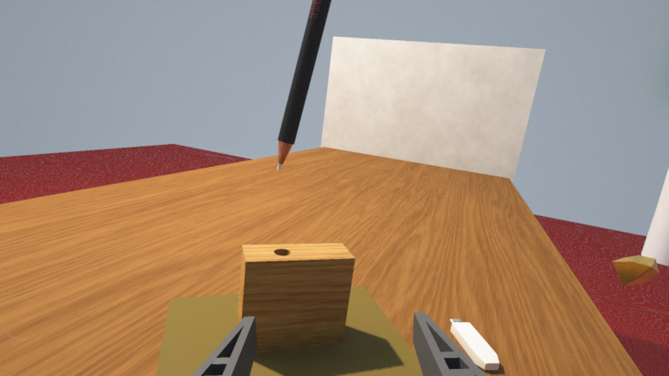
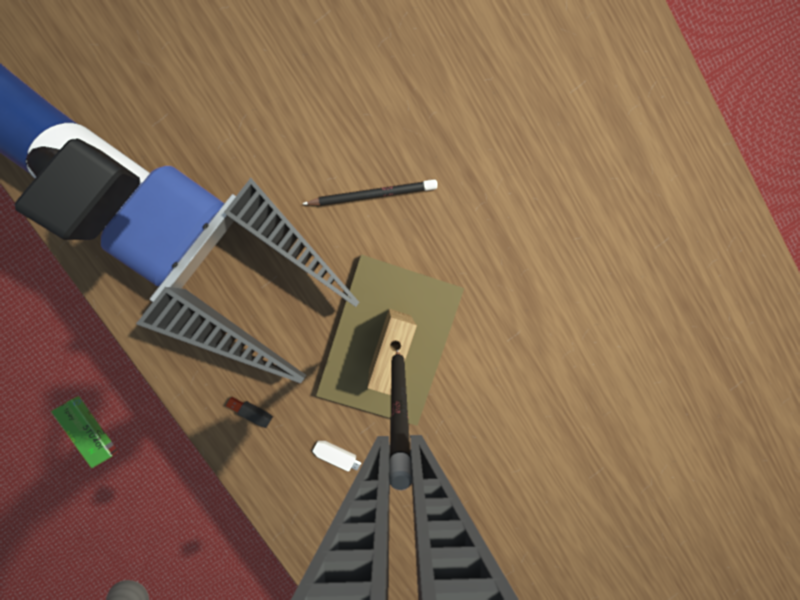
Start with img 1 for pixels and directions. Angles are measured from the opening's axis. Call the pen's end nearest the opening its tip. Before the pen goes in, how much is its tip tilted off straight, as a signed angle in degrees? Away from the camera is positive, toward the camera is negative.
-3°

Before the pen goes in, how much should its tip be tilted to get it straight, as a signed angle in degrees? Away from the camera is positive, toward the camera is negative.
+3°

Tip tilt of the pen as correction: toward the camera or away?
As correction, the tip should be tilted 3° away from the camera.

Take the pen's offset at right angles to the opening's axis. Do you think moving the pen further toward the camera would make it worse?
Yes

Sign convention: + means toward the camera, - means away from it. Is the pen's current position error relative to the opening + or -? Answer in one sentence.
The error is +.

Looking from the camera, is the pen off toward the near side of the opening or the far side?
Near side

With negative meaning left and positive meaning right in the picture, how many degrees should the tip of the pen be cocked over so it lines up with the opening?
9°

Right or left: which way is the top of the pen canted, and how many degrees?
Right, 9 degrees

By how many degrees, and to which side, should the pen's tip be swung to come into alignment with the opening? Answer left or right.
9 degrees, right

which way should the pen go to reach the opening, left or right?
right
